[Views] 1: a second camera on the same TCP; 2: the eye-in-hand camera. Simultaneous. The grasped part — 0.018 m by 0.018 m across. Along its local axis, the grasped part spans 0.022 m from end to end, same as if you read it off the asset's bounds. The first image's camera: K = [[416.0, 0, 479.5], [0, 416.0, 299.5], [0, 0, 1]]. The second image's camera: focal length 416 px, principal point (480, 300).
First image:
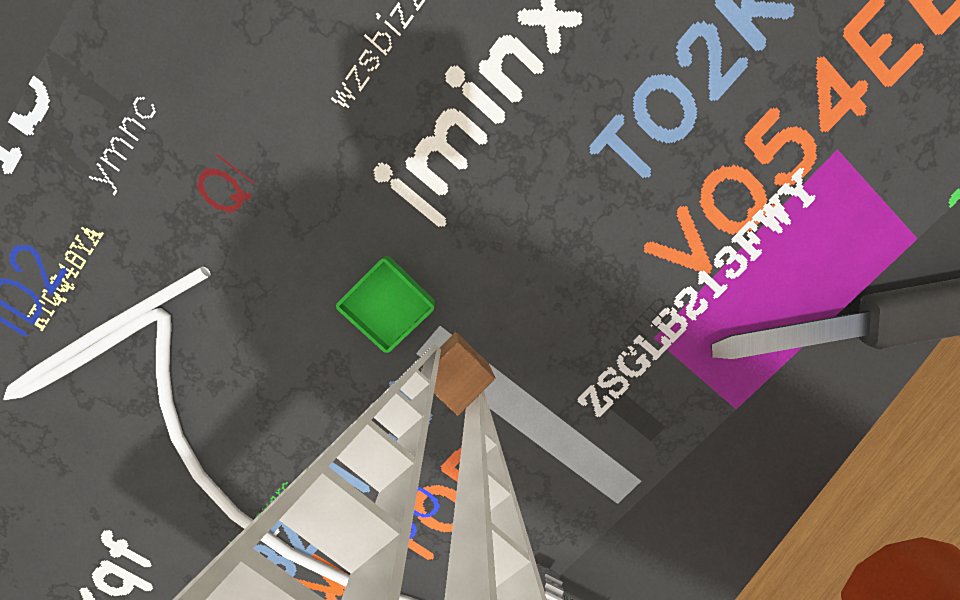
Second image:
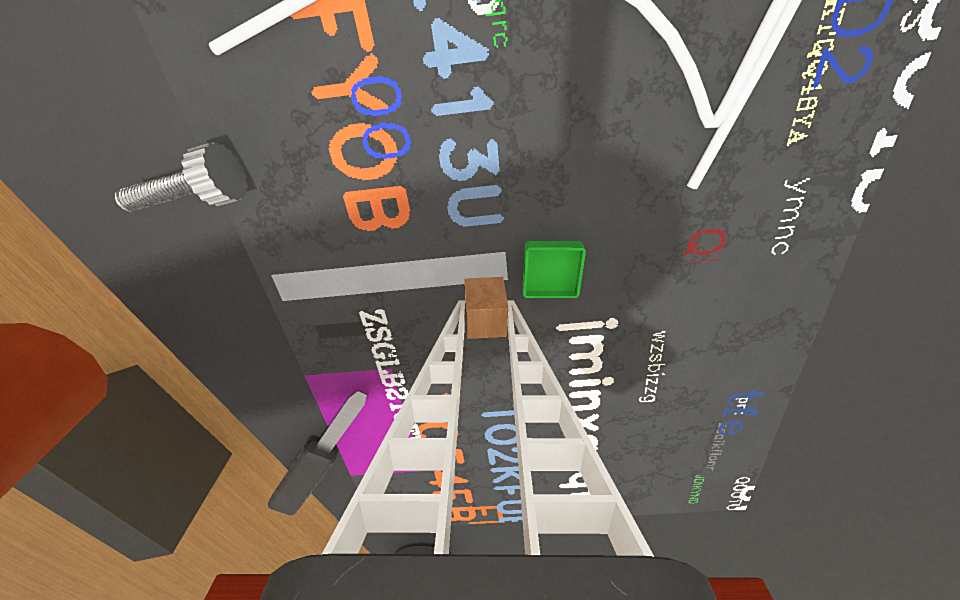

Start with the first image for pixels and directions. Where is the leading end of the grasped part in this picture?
(455, 363)
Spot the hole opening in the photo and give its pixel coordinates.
(385, 307)
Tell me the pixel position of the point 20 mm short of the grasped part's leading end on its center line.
(457, 377)
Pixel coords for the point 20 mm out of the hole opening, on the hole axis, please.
(374, 322)
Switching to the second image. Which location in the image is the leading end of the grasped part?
(483, 291)
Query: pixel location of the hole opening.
(553, 273)
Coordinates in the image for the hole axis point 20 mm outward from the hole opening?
(559, 295)
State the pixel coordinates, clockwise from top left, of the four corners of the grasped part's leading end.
(464, 277), (503, 276), (501, 304), (465, 306)
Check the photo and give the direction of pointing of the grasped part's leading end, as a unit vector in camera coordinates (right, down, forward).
[-0.07, -0.67, 0.74]
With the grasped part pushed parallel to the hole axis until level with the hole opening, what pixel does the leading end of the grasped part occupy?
(483, 283)
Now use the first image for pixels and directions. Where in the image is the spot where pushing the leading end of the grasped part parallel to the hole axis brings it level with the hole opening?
(456, 356)
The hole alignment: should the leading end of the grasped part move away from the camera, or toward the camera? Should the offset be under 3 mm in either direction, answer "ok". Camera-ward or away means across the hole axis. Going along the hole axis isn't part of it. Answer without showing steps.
Toward
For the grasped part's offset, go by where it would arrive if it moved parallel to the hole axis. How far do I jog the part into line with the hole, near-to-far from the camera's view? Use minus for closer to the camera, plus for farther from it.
-10.7 mm
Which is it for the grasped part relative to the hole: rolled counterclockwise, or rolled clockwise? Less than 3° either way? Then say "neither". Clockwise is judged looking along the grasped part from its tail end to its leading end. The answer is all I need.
neither
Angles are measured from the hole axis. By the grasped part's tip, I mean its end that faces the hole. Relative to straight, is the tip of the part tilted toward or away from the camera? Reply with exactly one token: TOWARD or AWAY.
AWAY
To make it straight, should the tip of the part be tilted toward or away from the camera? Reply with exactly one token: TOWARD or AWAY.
TOWARD
